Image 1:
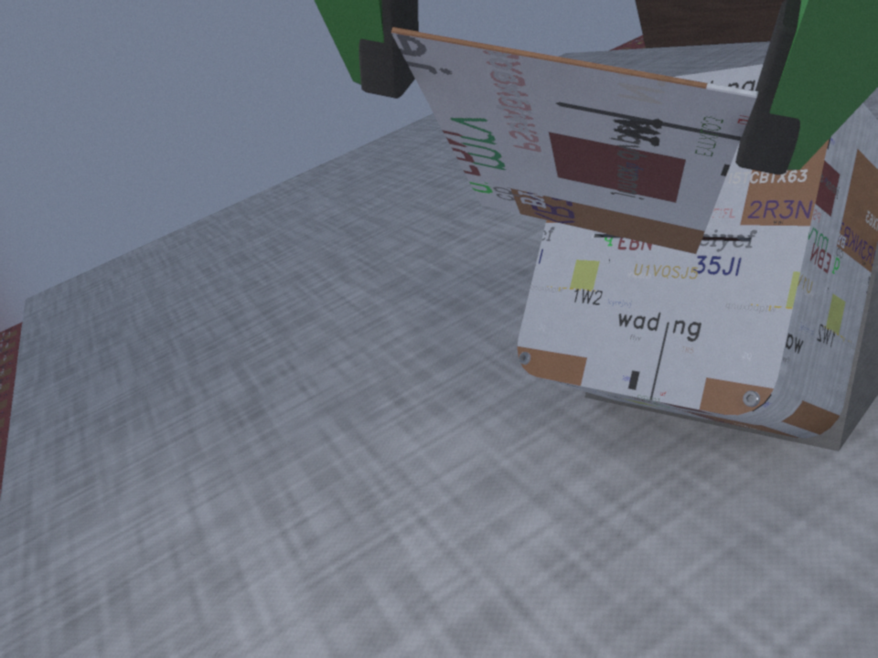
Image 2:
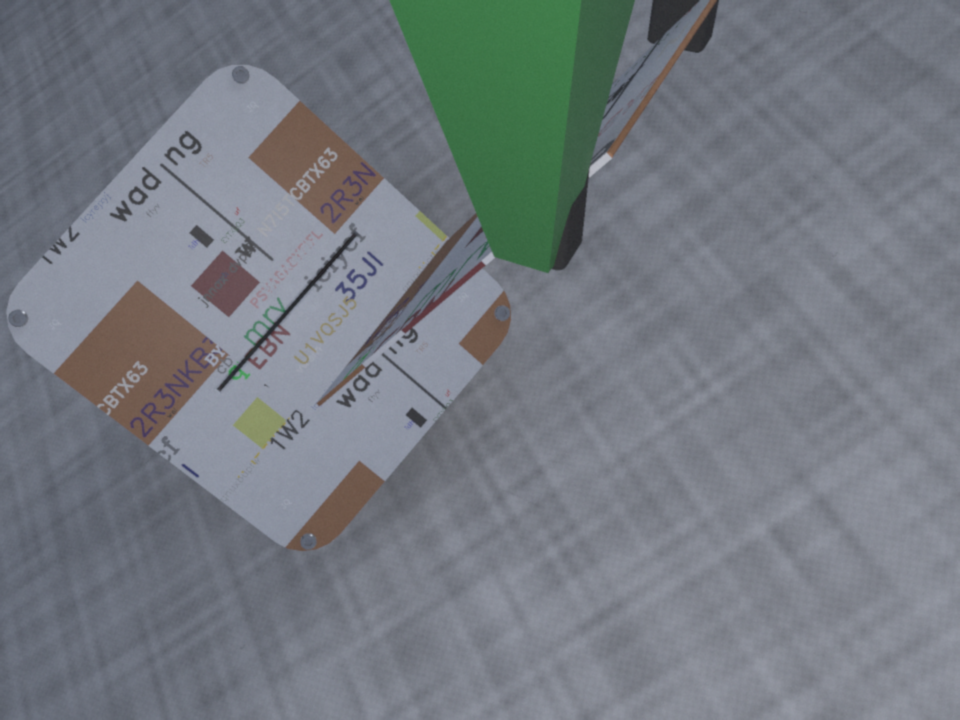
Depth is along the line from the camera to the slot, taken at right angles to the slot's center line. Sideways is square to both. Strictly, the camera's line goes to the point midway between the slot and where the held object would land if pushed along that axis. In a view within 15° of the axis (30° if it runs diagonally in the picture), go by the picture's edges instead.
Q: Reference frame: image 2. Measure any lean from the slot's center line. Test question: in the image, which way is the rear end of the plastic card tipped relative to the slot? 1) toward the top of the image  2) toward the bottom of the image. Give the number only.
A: 1

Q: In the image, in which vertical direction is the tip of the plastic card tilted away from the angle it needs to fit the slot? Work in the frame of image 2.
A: Down

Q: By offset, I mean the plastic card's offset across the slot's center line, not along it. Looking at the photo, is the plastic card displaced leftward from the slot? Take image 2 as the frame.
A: No

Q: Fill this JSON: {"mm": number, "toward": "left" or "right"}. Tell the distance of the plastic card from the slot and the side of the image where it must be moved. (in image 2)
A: {"mm": 18.9, "toward": "left"}

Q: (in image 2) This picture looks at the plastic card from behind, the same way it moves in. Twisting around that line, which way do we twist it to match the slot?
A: Counterclockwise.

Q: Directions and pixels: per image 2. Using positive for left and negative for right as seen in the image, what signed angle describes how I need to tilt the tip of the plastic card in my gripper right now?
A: -20°
